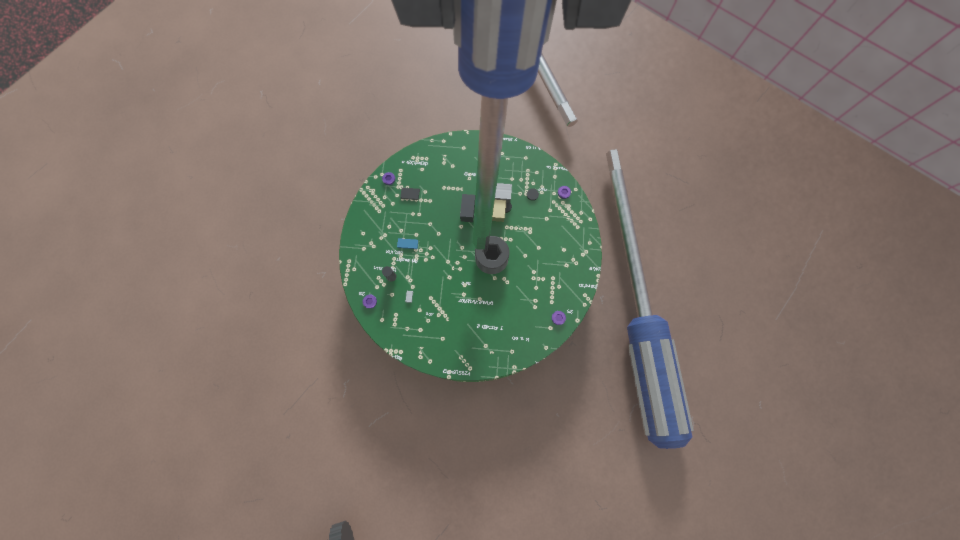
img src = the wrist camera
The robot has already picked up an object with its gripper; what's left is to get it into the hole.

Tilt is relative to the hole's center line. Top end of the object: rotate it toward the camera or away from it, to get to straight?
Toward
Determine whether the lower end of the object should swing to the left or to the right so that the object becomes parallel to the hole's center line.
Right
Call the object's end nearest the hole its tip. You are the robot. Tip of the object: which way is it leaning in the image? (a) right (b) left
b
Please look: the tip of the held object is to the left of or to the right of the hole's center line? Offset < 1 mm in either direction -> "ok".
Left
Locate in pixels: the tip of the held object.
x=480, y=243
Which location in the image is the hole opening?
x=492, y=252
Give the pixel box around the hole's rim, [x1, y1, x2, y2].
[483, 244, 500, 259]
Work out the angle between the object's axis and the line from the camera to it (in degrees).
26.6°
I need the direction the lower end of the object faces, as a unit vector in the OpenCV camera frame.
[-0.04, 0.39, 0.92]
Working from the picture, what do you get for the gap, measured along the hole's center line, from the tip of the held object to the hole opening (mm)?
8.1 mm
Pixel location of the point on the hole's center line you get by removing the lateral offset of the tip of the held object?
x=492, y=245
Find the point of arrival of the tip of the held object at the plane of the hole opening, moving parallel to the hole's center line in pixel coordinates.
x=480, y=250
